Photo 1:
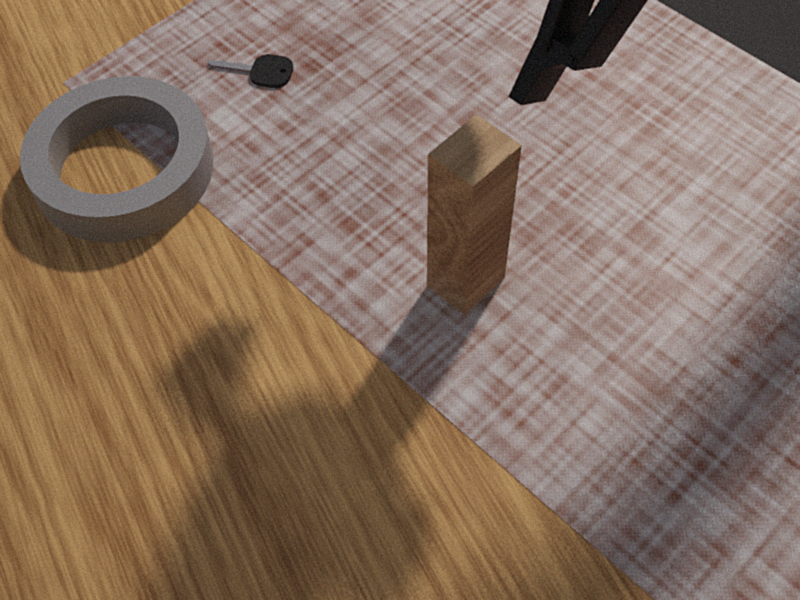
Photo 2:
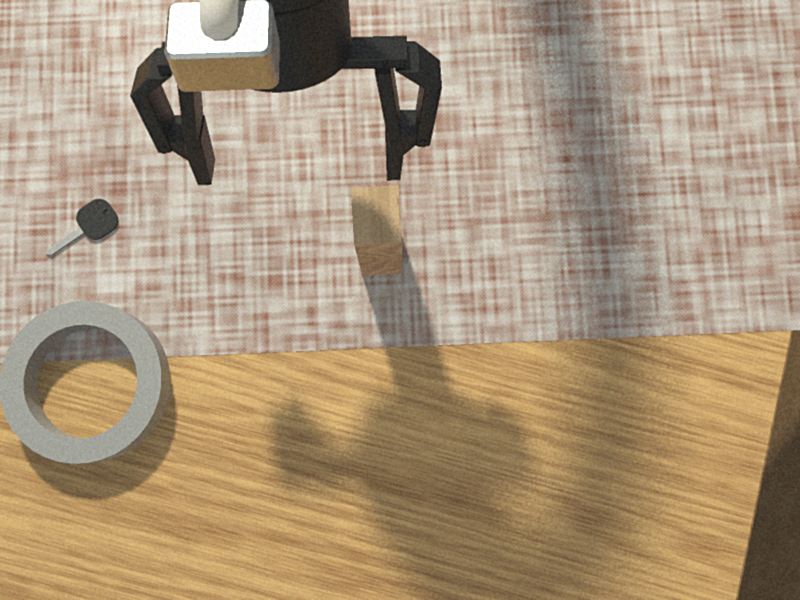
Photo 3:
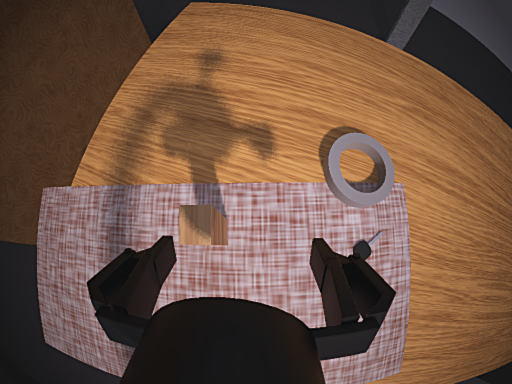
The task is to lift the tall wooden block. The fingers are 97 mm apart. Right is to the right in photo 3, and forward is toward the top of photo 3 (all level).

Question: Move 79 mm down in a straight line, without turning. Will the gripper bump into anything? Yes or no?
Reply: Yes
